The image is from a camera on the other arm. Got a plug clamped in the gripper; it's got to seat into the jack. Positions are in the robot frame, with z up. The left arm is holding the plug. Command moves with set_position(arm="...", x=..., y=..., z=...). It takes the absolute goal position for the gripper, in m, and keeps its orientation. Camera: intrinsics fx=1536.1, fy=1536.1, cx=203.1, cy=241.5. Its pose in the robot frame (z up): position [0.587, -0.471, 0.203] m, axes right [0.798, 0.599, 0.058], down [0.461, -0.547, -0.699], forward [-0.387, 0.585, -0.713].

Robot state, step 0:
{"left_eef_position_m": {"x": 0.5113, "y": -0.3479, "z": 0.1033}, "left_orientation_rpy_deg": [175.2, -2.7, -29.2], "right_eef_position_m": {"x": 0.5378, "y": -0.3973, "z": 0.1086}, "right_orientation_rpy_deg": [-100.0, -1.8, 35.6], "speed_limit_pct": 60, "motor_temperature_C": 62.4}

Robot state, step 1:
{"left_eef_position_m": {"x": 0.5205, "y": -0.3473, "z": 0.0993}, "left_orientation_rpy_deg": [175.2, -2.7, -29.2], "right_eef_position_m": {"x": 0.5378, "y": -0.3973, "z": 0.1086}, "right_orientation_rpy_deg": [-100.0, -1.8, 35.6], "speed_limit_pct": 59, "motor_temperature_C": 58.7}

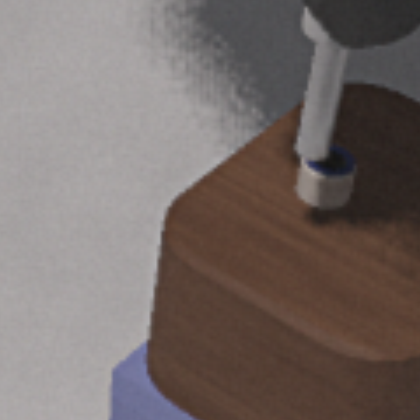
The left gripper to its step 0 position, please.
set_position(arm="left", x=0.5113, y=-0.3479, z=0.1033)
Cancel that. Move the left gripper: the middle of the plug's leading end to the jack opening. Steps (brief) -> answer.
Now at {"x": 0.5205, "y": -0.3473, "z": 0.0993}
Move by {"x": -0.0028, "y": 0.0103, "z": -0.0100}
x: 0.5205 - 0.0028 = 0.5177
y: -0.3473 + 0.0103 = -0.3370
z: 0.0993 - 0.0100 = 0.0893
Final answer: set_position(arm="left", x=0.5177, y=-0.3370, z=0.0893)
